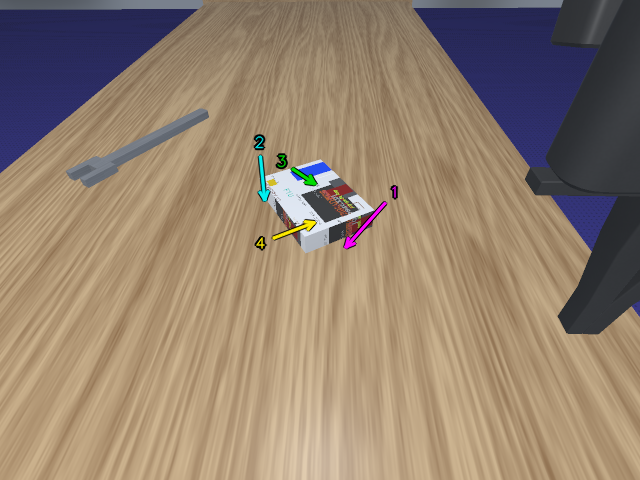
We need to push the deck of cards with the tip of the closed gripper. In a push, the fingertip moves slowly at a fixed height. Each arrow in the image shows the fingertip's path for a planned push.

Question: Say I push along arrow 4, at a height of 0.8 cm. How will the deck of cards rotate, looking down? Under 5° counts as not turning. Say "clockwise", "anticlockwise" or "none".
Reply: anticlockwise
